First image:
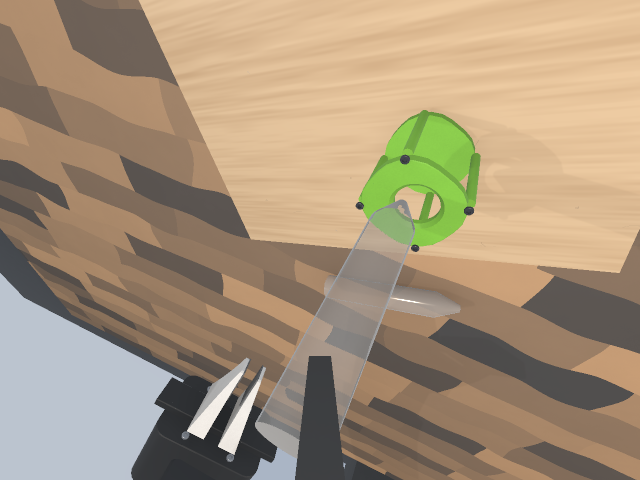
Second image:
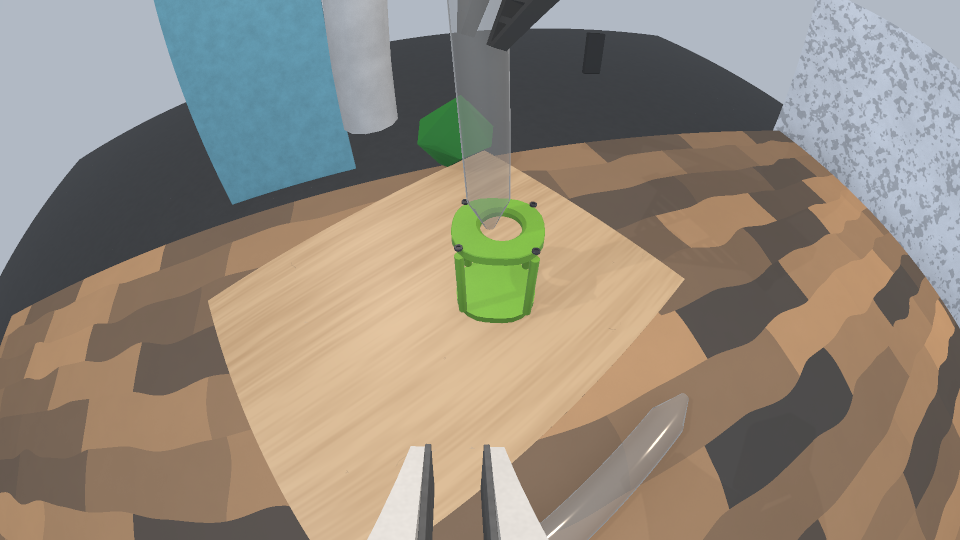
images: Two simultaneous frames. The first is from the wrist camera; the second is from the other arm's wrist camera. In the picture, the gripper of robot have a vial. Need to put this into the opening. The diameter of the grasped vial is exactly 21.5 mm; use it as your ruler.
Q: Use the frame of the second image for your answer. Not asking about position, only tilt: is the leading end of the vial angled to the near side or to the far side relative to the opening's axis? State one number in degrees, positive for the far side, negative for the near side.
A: 1
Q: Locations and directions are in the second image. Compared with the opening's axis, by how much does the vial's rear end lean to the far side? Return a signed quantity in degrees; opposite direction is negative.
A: -1
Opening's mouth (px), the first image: x=415, y=207
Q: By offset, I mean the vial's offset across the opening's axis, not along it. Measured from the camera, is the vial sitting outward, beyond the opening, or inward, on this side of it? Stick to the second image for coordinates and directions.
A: Inward
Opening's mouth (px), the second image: x=501, y=223
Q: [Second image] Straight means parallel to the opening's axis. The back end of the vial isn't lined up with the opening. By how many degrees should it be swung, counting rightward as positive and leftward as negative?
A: +3°
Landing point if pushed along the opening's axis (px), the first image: x=402, y=203
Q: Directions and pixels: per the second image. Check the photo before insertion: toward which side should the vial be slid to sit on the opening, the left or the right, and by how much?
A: The right, 6 mm
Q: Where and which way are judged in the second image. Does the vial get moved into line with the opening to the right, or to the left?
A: right
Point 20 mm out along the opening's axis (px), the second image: x=502, y=193
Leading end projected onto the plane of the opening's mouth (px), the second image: x=489, y=226
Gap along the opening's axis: 0 mm
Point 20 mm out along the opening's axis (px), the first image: x=407, y=232
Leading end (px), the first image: x=402, y=204
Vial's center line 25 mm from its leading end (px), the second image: x=488, y=188
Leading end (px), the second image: x=489, y=226
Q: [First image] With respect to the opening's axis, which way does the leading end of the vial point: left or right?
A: Right
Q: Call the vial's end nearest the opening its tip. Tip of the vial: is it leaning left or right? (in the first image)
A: Right.
